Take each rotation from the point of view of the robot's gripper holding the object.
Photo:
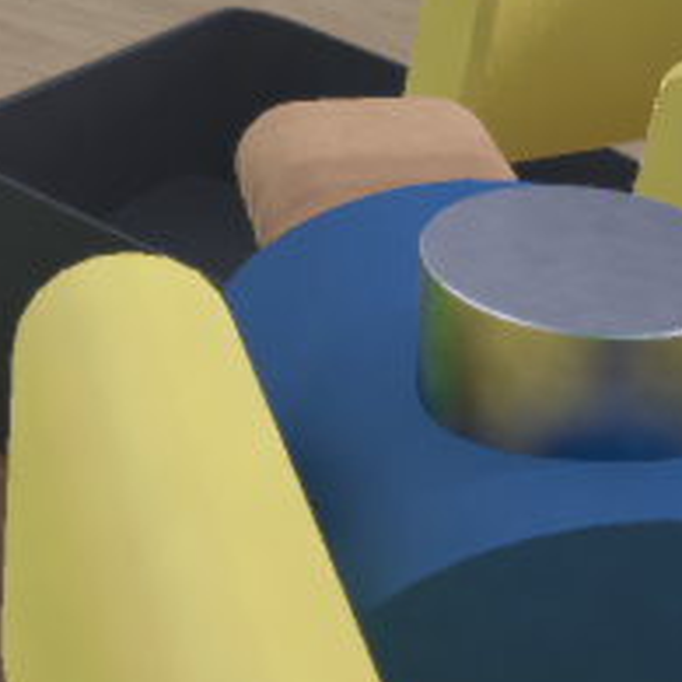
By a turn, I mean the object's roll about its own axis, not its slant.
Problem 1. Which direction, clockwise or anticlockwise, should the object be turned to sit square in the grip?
clockwise
